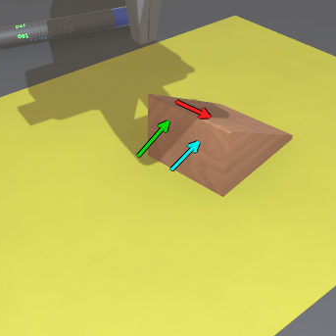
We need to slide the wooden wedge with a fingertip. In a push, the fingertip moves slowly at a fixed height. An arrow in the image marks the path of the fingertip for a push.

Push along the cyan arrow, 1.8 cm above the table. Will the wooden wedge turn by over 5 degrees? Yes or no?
No
